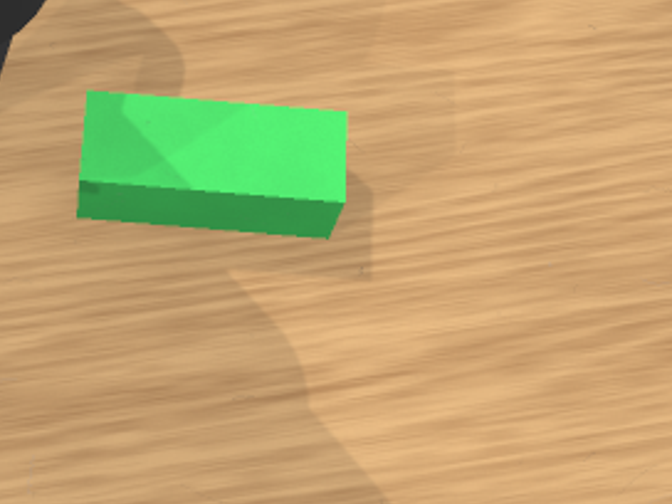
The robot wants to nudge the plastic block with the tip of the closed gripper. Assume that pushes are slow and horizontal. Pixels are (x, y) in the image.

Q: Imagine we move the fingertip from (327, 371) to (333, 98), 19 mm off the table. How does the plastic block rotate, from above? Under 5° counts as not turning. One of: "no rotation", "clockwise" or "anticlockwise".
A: anticlockwise
